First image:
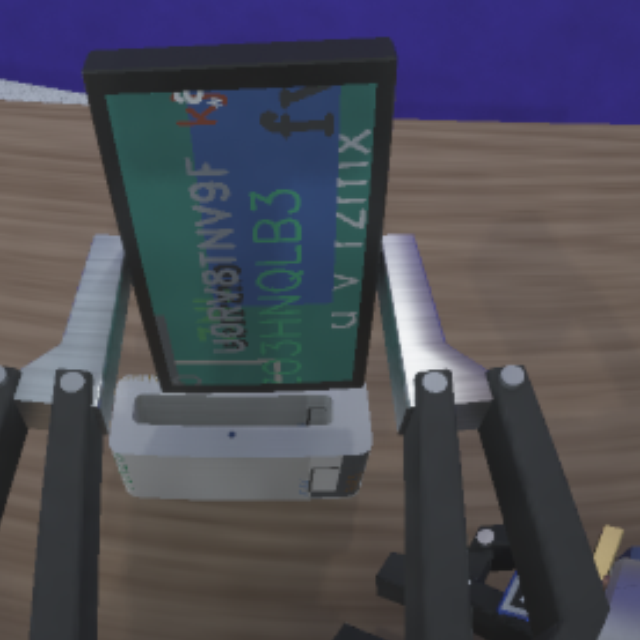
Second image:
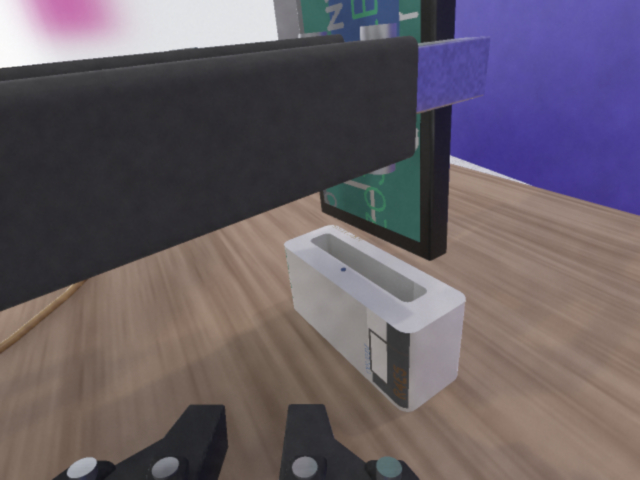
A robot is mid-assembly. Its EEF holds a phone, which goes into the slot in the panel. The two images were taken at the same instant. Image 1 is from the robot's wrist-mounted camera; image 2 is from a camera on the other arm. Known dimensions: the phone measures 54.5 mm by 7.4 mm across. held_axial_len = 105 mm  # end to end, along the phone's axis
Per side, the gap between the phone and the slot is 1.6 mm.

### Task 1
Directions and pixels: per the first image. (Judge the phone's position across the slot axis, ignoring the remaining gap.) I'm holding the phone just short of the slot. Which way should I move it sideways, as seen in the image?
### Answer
Left.

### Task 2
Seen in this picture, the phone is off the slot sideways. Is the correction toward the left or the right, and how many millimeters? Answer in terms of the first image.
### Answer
Toward the left, 8.4 mm

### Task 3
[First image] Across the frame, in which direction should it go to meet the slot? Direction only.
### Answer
left

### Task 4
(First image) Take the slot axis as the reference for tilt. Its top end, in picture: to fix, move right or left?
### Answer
right

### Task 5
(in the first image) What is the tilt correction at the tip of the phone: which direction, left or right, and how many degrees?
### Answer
Left, 2°

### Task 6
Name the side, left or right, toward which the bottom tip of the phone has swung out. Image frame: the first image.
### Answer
right
